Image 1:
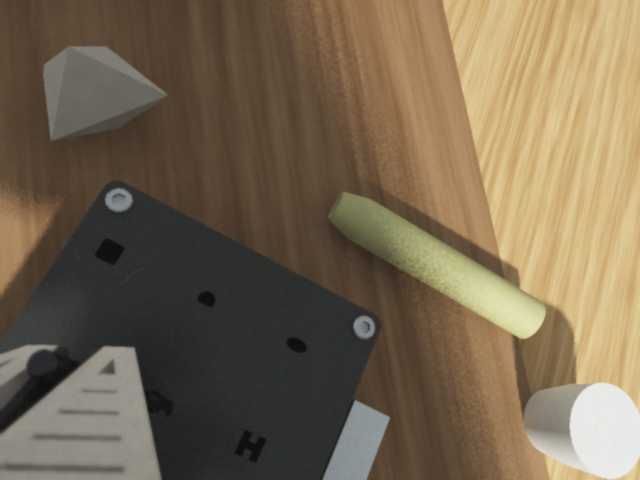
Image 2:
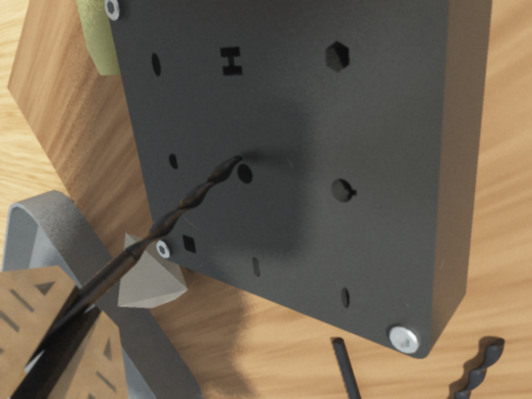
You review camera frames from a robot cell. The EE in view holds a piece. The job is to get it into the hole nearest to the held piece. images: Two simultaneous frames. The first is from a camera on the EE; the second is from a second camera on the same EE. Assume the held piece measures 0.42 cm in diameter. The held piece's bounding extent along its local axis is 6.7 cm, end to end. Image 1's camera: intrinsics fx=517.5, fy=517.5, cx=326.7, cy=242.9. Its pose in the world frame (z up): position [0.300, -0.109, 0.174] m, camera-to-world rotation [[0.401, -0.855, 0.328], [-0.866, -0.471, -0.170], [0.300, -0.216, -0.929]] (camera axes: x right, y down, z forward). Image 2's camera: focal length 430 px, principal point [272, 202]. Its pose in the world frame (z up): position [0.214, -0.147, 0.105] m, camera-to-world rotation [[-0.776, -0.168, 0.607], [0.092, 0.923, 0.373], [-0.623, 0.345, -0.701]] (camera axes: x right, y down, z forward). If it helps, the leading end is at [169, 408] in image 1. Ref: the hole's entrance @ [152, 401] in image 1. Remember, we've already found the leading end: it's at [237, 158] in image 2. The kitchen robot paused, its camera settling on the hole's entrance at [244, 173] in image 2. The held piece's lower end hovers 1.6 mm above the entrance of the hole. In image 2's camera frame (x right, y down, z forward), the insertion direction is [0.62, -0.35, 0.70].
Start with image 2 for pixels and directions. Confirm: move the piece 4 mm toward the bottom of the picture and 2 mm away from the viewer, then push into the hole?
Not yet. Tilt the piece's back end 17° toward the top of the picture and 10° toward the viewer, pivoting on its leading end. Then make that move, and push it straight in.
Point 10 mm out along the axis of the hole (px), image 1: [151, 404]
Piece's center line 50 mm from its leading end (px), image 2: [81, 301]
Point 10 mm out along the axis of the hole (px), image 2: [218, 185]
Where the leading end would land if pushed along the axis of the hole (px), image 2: [241, 156]
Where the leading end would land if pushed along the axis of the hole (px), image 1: [169, 407]
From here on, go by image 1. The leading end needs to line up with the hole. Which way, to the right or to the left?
Left
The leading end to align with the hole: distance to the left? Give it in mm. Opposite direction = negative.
4
